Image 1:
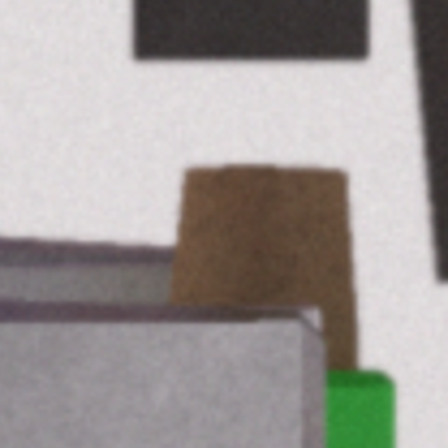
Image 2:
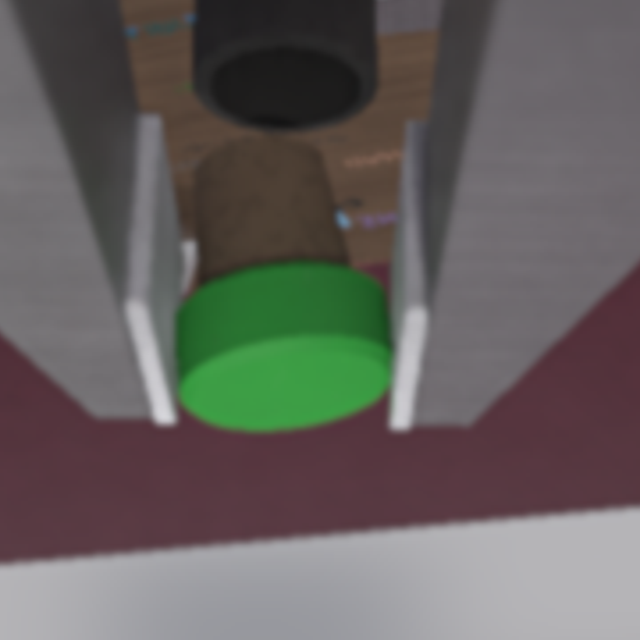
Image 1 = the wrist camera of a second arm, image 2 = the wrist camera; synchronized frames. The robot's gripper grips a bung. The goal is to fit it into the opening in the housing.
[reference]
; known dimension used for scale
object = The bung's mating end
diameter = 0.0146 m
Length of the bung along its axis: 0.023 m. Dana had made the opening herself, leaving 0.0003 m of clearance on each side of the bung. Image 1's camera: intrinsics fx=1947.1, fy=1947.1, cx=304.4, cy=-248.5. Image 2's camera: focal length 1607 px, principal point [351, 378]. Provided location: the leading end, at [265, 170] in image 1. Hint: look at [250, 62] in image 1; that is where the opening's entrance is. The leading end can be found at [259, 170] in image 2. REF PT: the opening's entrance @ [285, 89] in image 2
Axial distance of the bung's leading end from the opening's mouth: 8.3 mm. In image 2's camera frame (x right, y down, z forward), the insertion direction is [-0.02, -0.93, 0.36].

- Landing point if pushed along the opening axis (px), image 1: [265, 62]
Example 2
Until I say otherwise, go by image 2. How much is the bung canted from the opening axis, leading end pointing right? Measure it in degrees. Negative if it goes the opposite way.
-7.3
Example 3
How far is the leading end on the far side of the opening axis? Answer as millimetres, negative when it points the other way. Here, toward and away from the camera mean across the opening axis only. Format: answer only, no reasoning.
1.4
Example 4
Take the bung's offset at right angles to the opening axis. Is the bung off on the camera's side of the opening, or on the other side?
the other side
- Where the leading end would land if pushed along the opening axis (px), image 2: [259, 96]
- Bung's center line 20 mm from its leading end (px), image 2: [286, 358]
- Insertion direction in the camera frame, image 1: [0.00, -0.99, 0.15]
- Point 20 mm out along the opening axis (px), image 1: [249, 332]
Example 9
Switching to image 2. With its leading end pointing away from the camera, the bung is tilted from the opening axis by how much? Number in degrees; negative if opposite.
1.4
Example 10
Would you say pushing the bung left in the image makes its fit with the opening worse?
Yes
